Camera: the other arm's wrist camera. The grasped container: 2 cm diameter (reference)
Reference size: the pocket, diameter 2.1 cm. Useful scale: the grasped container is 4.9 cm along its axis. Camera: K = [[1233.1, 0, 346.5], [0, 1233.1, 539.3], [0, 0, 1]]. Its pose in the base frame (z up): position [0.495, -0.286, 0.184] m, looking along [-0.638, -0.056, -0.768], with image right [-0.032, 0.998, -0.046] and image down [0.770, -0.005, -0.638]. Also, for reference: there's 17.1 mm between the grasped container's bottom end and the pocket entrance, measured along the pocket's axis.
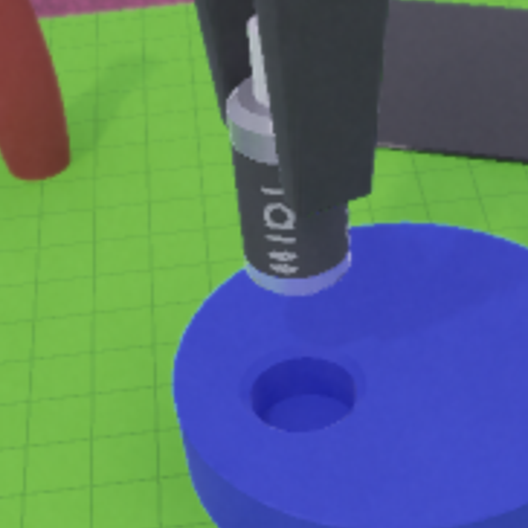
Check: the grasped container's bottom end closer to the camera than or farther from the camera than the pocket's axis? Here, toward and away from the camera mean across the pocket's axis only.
Farther
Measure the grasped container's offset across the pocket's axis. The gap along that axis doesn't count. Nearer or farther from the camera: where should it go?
nearer
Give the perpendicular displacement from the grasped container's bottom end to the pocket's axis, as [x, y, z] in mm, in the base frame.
[14.3, 0.3, 0.0]
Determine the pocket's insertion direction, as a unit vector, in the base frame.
[0.00, 0.00, -1.00]
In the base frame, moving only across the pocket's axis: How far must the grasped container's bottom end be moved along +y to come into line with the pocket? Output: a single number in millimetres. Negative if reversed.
0.3
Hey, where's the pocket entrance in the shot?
(302, 386)
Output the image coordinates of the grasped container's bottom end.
(298, 269)
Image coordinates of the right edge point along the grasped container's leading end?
(340, 265)
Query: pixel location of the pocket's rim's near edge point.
(306, 424)
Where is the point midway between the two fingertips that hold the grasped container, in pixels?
(294, 162)
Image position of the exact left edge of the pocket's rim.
(248, 391)
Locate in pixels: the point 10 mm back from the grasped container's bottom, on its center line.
(294, 225)
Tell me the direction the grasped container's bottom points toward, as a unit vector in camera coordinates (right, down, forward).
[0.03, 0.64, 0.77]
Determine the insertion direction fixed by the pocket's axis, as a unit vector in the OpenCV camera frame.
[0.05, 0.64, 0.77]
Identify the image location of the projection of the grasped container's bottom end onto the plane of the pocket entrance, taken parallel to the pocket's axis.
(304, 337)
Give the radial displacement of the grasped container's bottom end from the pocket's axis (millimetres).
14.3 mm
